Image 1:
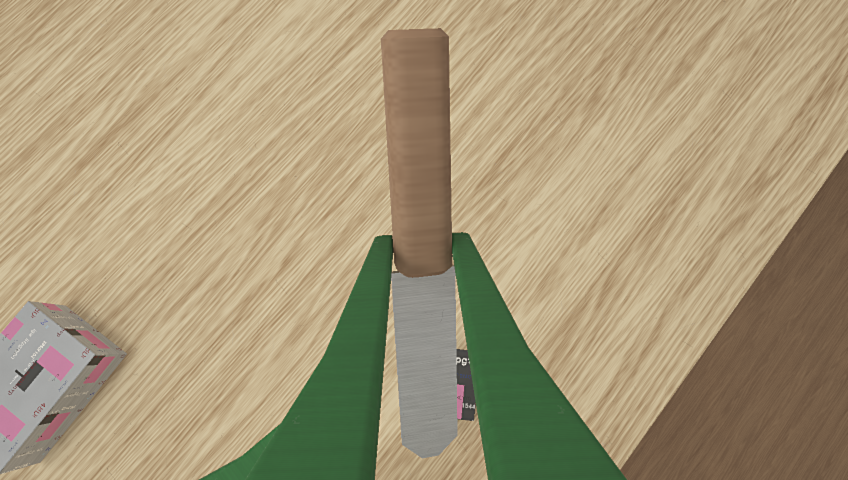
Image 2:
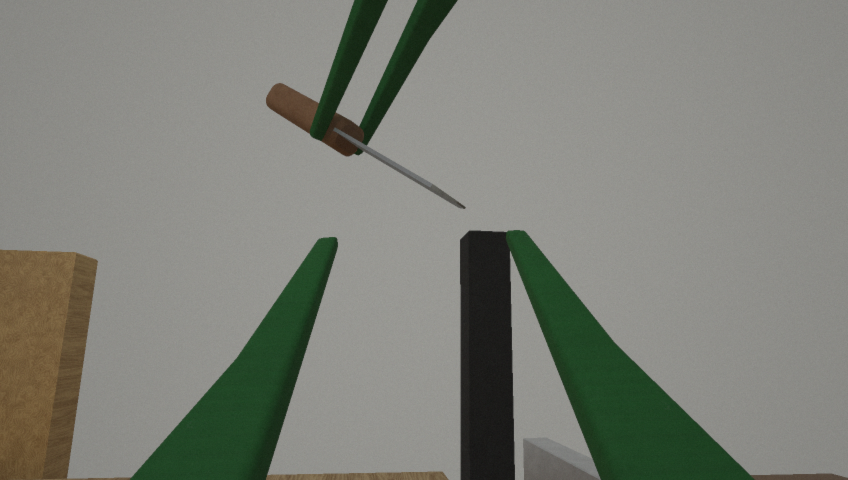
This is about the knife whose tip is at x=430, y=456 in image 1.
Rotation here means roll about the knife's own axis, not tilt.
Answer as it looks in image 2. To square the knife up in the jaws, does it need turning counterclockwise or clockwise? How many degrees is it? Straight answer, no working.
counterclockwise, 10 degrees
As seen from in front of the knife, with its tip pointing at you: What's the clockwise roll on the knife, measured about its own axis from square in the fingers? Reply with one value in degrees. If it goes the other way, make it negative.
10
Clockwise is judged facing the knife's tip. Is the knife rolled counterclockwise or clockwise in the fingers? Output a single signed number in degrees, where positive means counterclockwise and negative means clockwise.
-10
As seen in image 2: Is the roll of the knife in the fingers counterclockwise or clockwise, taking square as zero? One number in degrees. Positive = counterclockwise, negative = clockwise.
-10
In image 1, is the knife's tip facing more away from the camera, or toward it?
away
